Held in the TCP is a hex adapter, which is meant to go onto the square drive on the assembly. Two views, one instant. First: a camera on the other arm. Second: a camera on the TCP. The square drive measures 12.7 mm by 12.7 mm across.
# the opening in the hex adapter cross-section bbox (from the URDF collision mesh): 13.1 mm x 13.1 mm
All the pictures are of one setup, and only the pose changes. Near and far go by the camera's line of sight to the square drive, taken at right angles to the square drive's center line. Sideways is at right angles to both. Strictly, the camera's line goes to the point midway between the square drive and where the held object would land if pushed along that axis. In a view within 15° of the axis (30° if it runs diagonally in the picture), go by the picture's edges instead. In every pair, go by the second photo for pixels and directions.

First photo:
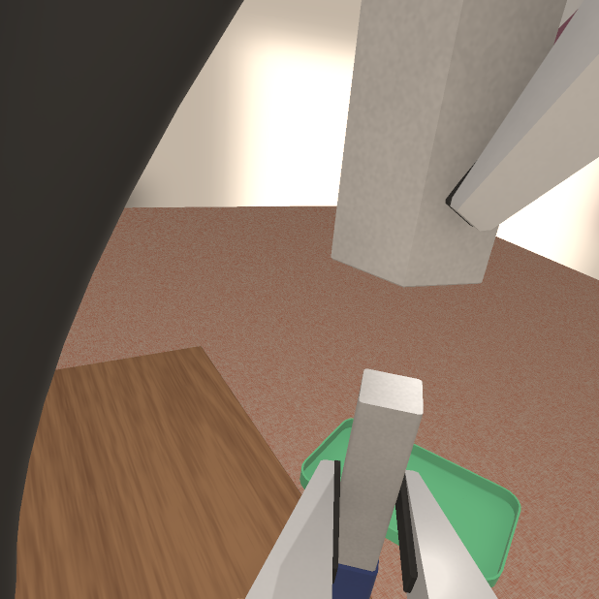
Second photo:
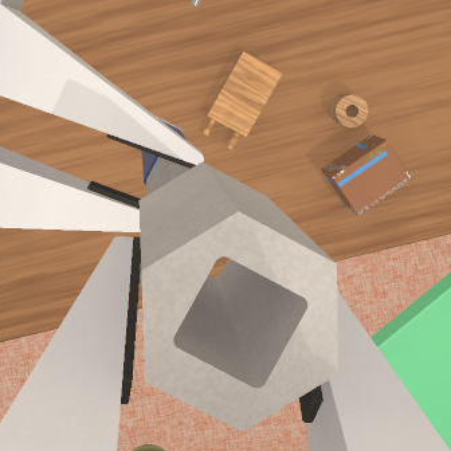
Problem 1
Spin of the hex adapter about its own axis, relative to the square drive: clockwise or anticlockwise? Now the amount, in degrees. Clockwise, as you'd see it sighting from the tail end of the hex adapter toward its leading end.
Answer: clockwise, 1 degree
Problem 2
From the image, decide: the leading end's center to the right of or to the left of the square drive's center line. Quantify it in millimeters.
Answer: right, 1.5 mm
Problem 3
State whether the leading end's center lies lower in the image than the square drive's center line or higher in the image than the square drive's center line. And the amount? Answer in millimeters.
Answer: higher, 2.9 mm
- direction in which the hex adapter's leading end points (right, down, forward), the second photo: [-0.03, -0.06, 1.00]
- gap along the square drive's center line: 27.9 mm

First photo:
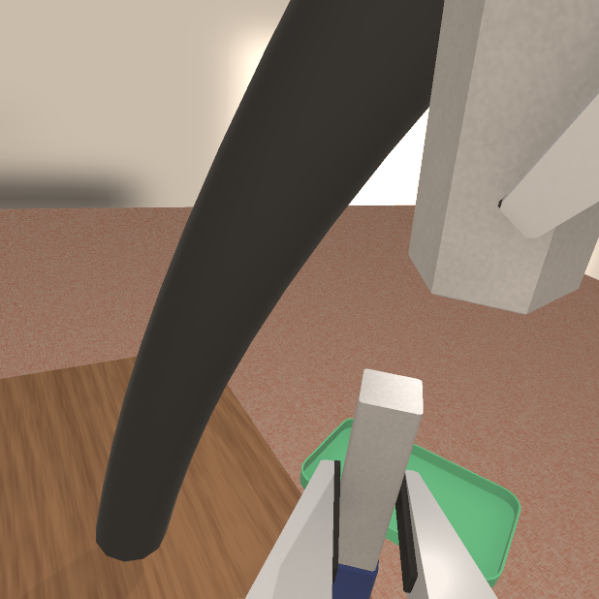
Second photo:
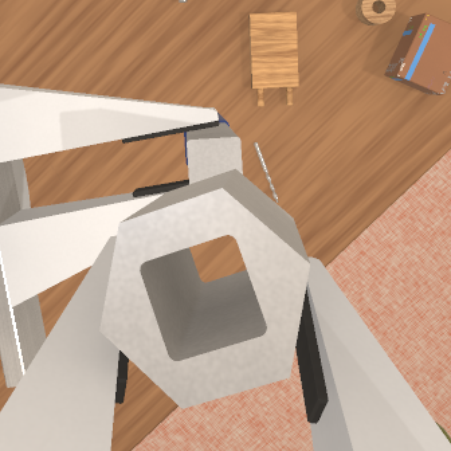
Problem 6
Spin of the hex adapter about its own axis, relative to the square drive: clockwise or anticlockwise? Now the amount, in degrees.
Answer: anticlockwise, 16 degrees
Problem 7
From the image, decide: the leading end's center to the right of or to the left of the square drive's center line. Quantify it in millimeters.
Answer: right, 0.1 mm
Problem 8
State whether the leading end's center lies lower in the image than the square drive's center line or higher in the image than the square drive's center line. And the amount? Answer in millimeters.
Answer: lower, 10.9 mm
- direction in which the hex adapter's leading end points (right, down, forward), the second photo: [0.17, 0.04, 0.99]
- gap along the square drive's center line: 28.2 mm

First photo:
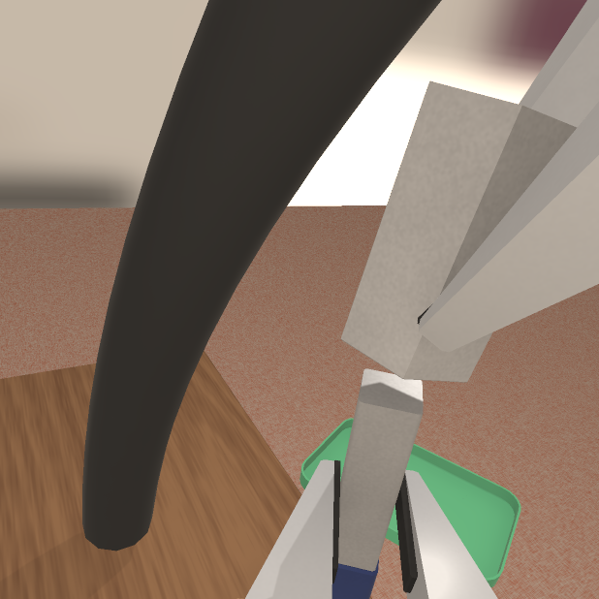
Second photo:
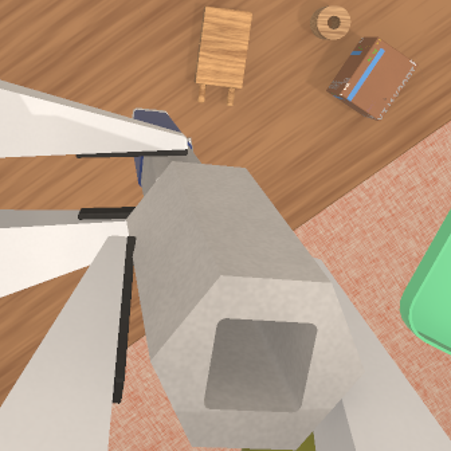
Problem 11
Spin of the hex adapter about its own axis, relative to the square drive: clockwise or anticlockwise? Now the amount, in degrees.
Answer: clockwise, 1 degree
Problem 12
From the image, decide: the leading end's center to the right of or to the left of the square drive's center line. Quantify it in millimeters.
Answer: right, 1.6 mm
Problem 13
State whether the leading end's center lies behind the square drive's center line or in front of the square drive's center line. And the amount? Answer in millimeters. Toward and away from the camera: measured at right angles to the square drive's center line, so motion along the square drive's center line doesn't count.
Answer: behind, 1.3 mm
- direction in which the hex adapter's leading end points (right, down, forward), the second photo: [-0.11, -0.24, 0.97]
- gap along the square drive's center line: 9.6 mm

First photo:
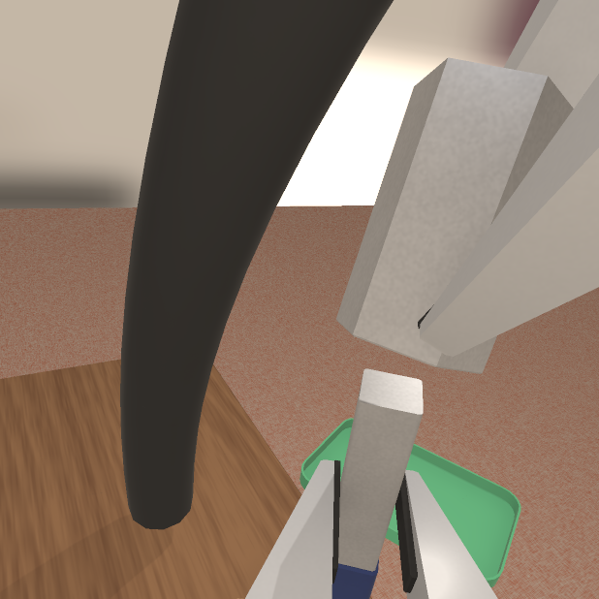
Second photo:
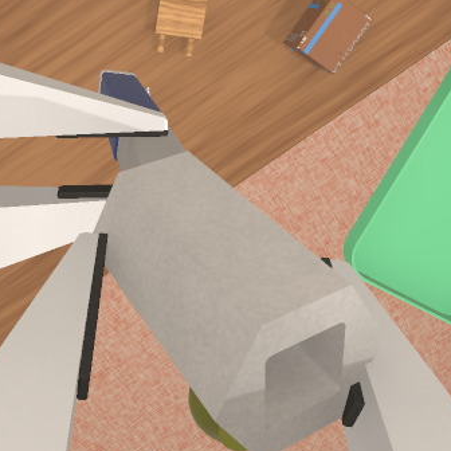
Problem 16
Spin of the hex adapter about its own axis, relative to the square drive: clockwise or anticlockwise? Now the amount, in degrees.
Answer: anticlockwise, 15 degrees
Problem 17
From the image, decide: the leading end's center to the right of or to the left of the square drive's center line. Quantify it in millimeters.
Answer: left, 3.6 mm
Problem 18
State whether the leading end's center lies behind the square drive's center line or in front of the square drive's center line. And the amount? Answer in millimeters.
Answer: in front, 2.1 mm
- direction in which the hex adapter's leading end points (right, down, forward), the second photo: [-0.45, -0.34, 0.83]
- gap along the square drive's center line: 12.8 mm
